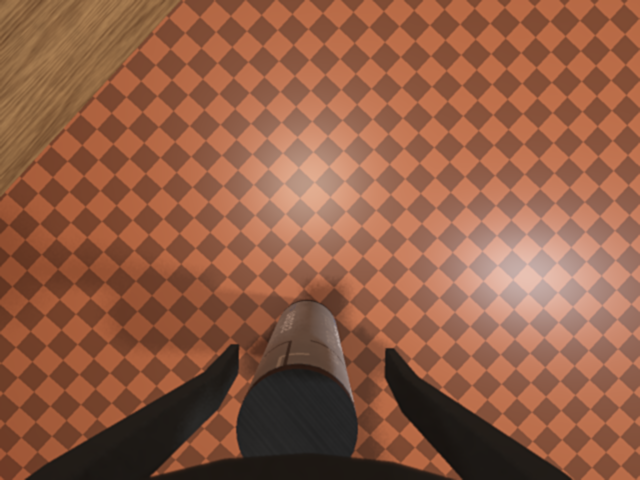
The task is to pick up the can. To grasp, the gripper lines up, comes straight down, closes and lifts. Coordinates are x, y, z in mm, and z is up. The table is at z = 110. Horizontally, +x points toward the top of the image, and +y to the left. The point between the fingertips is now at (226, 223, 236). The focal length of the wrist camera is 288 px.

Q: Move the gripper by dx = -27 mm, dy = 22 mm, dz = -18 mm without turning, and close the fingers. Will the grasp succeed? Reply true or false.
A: false

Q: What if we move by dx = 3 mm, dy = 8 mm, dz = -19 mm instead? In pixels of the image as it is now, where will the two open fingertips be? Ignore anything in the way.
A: (233, 337) and (361, 340)

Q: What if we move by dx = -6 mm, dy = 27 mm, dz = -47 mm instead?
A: (215, 337) and (323, 339)

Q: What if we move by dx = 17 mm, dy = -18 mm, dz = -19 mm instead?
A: (283, 312) and (410, 315)

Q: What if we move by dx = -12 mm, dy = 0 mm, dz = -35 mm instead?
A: (255, 353) and (370, 356)
